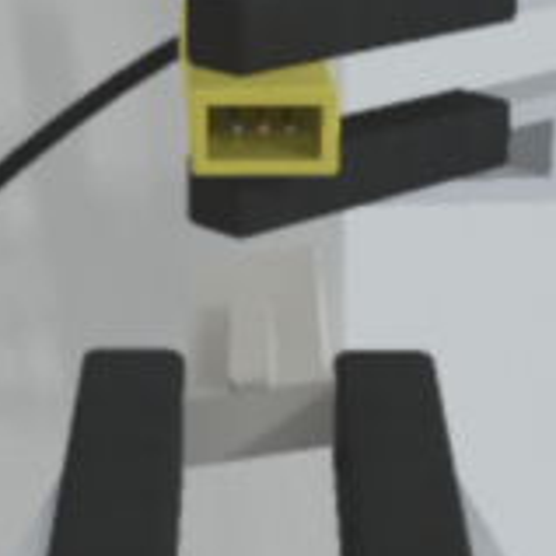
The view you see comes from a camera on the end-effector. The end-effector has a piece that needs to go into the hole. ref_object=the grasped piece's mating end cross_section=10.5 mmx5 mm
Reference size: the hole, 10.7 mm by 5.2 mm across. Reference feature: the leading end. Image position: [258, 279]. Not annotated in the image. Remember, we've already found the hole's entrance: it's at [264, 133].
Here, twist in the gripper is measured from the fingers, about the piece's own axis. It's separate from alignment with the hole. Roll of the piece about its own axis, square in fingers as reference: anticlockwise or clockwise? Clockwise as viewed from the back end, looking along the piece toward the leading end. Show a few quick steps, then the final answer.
Across its leading end, its midline runs from [198, 288] to [318, 269]
Square in the fingers, that would run from [197, 278] to [319, 279]
So it's rolled about 10° anticlockwise
=> anticlockwise

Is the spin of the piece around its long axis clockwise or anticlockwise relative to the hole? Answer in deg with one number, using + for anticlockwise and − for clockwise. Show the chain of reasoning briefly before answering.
Across its leading end, its midline runs from [198, 288] to [318, 269]
Matched to the hole, that would run from [197, 278] to [319, 279]
So it's rolled about 10° anticlockwise
=> 10

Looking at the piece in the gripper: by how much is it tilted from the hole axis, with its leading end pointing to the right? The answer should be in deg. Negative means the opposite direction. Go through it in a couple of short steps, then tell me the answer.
Leading end at [258, 279]
20 mm back along its center line: [259, 381]
If it were straight, that would be at [273, 364]
The difference has a component of 17.5 px to the left
At about 13.08 px/mm, that's 17.5 / 13.08 = 1.3 mm
Its back end leans asin(1.3 / 20) = 4° that way, so its leading end points to the right
=> 4

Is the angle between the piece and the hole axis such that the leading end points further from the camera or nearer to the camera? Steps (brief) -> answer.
If it were straight, the piece would be seen about 19° from end-on
It's seen about 23° from end-on
Its back end leans 23 - 19 = 4° further from the camera, so its leading end points nearer to the camera
=> nearer

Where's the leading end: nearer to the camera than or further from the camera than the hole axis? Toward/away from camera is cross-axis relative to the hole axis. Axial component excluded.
further

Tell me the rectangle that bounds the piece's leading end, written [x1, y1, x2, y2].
[192, 242, 323, 314]

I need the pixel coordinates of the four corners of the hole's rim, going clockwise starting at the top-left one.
[206, 105], [323, 105], [321, 159], [207, 160]

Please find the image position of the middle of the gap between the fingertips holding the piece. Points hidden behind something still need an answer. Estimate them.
[258, 398]

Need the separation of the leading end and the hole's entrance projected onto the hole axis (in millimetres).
18.2

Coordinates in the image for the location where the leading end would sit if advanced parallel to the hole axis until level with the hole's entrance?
[247, 216]

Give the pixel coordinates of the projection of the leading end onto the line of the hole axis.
[277, 188]

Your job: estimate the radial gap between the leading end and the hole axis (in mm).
8.2
